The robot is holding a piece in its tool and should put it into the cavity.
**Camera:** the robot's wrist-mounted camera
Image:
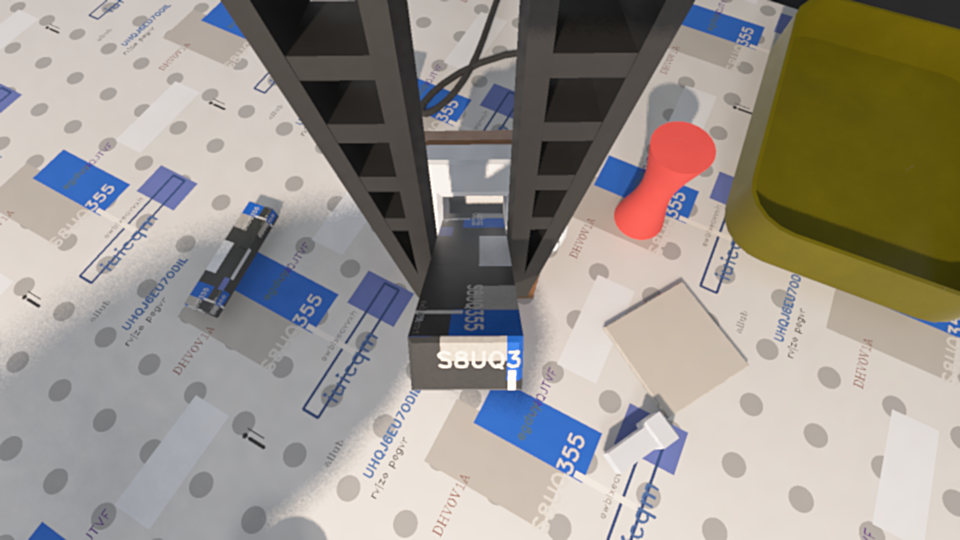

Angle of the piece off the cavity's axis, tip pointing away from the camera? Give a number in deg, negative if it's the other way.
0.0
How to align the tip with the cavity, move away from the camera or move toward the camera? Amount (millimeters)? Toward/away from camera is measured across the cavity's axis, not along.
toward, 0.8 mm
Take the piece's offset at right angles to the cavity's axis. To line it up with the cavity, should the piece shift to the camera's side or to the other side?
the camera's side
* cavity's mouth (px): (474, 217)
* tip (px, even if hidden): (473, 228)
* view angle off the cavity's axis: 14.9°
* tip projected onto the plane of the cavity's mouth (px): (474, 219)
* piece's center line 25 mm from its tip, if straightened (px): (471, 257)
